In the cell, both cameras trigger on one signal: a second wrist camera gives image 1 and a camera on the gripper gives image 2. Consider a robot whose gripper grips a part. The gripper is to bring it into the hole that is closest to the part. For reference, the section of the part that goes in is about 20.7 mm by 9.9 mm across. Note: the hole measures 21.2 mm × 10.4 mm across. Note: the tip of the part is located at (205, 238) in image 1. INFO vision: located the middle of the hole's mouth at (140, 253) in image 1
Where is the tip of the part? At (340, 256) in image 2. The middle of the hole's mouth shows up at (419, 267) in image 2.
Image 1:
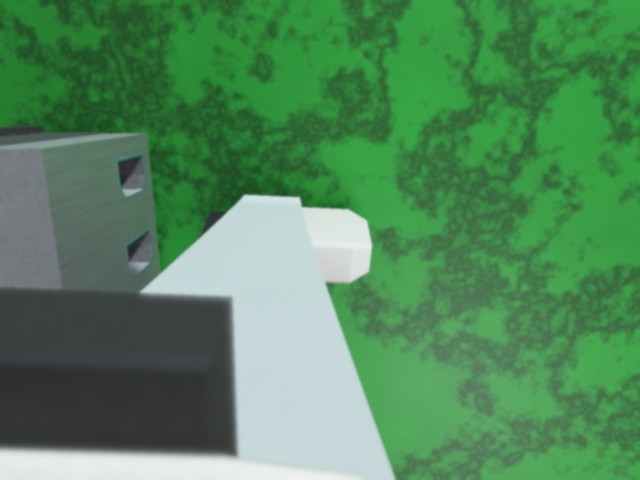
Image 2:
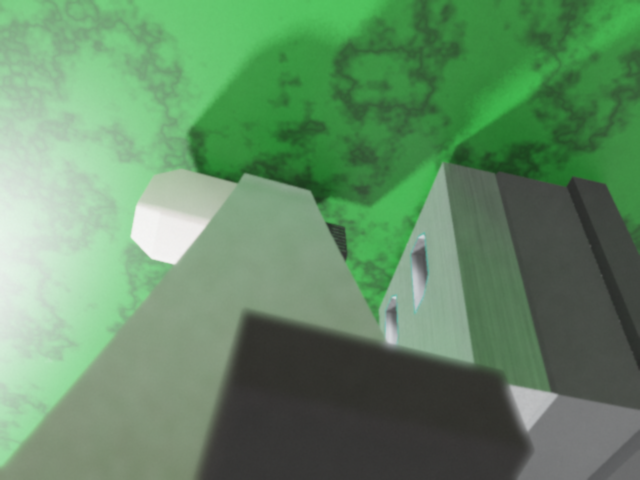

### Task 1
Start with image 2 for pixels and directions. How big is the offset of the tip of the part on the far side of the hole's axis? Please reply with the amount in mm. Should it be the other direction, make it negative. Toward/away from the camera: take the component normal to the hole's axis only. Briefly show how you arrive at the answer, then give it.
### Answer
Image 2: tip at (340, 256), hole at (419, 267)
Image 1: tip at (205, 238), hole at (140, 253)
Let g be the gap along the axis, d the offset away from image 2's camera, and s the offset downward in image 2
s ≈ 1.1 mm
In image 2 it looks 20.3 mm out along the axis: 0.97 g + 0.26 d = 20.3
In image 1 it looks -4.4 mm across the axis (down is positive): -0.84 d - 0.54 s = -4.4
Solving: g = 19.7 mm, d = 4.5 mm
Answer: 4.5
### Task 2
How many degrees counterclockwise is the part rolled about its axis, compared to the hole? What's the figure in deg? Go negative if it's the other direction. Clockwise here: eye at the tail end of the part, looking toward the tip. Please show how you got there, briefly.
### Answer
Across its tip, its midline runs from (335, 271) to (346, 240)
Matched to the hole, that would run from (335, 269) to (346, 242)
So it's rolled about 13° counterclockwise
Answer: 13
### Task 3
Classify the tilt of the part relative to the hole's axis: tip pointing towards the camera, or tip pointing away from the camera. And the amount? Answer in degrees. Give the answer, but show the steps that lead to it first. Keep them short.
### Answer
If it were straight, the part would be seen about 82° from end-on
It's seen about 80° from end-on
Its tail end leans 82 - 80 = 2° towards the camera, so its tip points away from the camera
Answer: Away, 2°
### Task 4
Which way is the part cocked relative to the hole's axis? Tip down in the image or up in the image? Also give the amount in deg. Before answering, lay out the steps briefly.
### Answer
Tip at (340, 256)
50 mm back along its center line: (148, 206)
If it were straight, that would be at (147, 215)
The difference has a component of 9.6 px up in the image
At about 4.01 px/mm, that's 9.6 / 4.01 = 2.4 mm
Its tail end leans asin(2.4 / 50) = 3° that way, so its tip points down in the image
Answer: Down, 3°
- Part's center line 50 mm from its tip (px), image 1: (363, 245)
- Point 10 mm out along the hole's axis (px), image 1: (173, 252)
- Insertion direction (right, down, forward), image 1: [-1.00, 0.01, -0.01]
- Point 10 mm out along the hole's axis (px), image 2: (381, 260)
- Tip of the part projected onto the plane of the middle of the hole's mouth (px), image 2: (414, 271)
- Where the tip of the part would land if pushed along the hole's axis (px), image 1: (142, 239)
